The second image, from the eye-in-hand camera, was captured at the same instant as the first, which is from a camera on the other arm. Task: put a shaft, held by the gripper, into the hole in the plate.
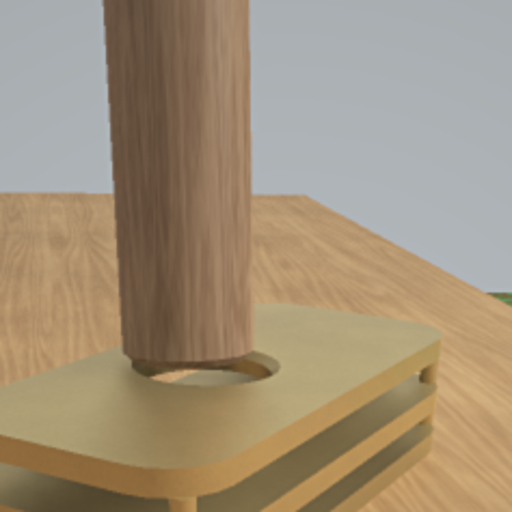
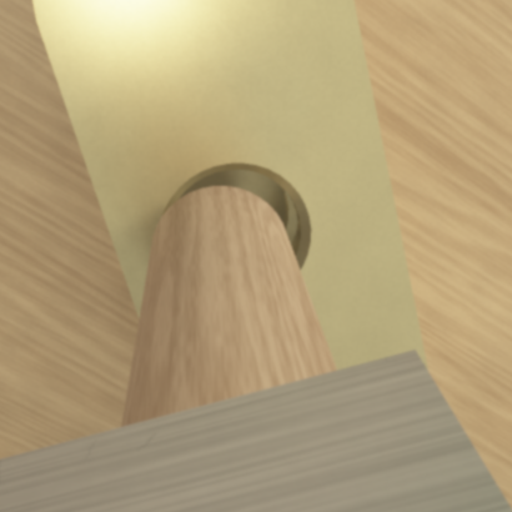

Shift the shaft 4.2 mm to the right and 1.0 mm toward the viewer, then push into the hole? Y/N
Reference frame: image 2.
No. Swing the shaft's tail end 4 degrees to the right and 3 degrees away from the viewer, pivoting on its tip. Then make that move, and slide it straight in.
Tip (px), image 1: (188, 357)
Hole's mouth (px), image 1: (206, 364)
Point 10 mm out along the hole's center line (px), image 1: (206, 323)
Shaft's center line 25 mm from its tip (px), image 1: (185, 250)
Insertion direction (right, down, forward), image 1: [-0.03, 0.91, 0.40]
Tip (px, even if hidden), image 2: (219, 250)
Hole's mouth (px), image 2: (235, 238)
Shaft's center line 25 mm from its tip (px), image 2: (223, 290)
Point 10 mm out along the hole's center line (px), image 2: (241, 253)
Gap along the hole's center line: 1.3 mm
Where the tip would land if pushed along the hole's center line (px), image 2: (219, 248)
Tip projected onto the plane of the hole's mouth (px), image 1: (188, 362)
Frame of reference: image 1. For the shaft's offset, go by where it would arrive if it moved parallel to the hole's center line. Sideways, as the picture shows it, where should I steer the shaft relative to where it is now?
Further right
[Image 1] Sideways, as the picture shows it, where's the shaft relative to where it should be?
Too far left
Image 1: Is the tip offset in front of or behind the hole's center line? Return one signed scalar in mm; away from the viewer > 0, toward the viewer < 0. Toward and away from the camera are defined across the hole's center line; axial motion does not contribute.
1.2
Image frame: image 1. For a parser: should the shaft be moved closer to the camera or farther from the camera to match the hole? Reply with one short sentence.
It should be moved closer to the camera.
